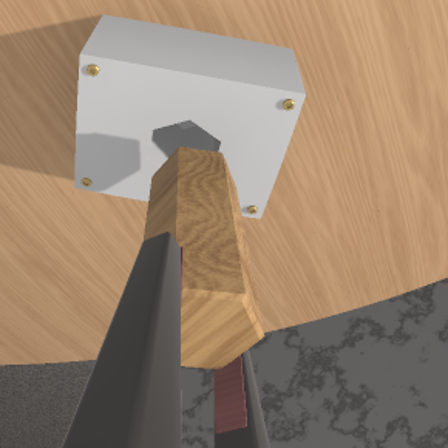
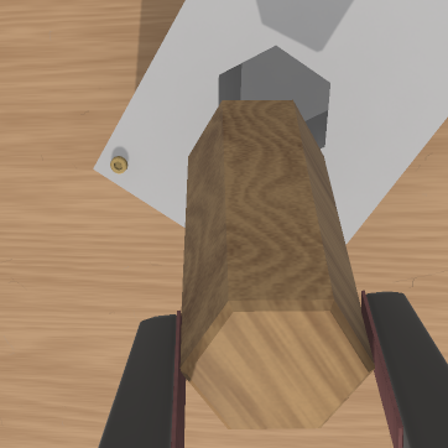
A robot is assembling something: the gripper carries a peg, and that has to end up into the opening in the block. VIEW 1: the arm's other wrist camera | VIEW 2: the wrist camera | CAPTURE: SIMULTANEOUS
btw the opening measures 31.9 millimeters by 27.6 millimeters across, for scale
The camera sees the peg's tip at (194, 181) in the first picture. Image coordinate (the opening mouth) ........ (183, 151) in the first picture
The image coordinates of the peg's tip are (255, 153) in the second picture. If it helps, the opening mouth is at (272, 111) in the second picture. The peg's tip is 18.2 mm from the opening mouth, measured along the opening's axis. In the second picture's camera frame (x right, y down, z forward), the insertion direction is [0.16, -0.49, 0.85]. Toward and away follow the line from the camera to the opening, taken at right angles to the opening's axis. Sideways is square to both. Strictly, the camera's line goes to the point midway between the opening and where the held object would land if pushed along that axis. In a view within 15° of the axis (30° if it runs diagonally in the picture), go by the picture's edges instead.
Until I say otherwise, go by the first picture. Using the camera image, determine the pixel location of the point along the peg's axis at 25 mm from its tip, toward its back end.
(195, 217)
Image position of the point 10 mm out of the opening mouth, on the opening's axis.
(181, 167)
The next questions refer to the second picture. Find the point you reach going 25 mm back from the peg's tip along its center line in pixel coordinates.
(261, 208)
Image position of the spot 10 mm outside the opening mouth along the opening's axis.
(267, 122)
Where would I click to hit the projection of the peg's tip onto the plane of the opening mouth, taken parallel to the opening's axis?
(266, 131)
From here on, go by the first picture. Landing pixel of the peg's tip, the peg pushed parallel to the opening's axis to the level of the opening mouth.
(196, 151)
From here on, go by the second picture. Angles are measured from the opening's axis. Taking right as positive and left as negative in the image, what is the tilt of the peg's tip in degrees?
-13.2°
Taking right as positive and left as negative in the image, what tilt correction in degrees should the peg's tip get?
13.2°
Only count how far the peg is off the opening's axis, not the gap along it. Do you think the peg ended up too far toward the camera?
No
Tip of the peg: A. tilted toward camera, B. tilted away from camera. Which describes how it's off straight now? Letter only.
A
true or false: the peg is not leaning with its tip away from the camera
true
